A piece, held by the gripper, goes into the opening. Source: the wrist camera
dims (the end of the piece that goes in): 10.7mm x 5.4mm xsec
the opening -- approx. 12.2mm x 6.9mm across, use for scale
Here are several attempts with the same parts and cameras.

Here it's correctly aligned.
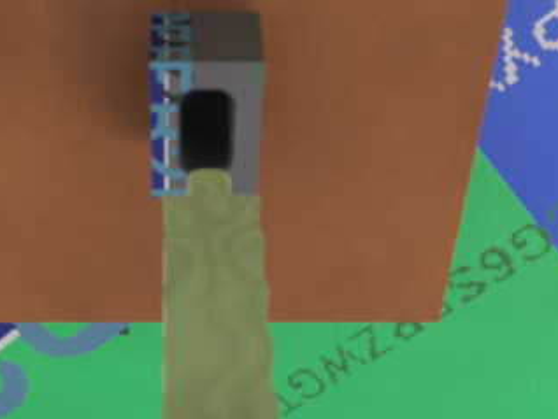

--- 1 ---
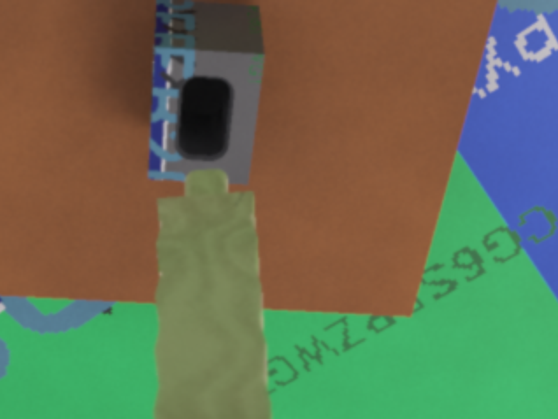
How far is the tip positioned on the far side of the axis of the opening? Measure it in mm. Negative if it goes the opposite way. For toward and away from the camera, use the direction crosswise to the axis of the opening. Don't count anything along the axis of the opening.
-2.3
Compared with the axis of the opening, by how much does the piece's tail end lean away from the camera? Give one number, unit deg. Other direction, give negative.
0

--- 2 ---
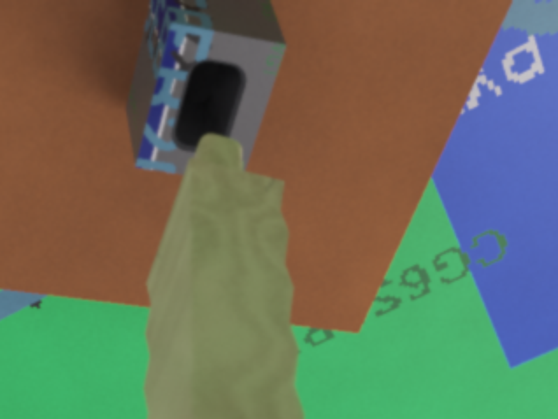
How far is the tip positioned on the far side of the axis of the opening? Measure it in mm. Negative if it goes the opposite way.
0.9
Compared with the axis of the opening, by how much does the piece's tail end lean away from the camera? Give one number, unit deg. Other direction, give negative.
1
